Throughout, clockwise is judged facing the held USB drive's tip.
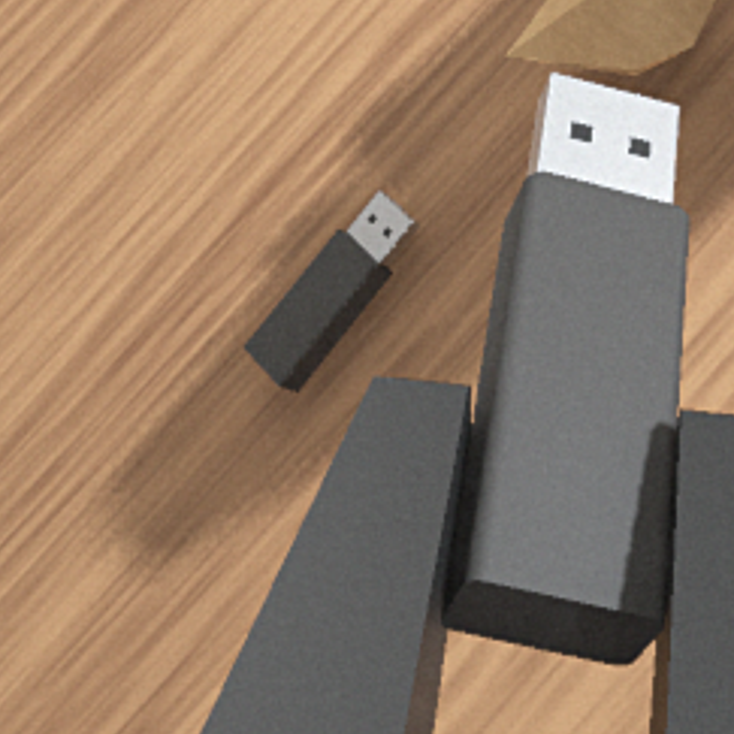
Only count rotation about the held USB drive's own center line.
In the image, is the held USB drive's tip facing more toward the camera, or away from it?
away

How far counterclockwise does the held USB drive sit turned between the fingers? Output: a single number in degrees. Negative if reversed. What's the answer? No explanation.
+14
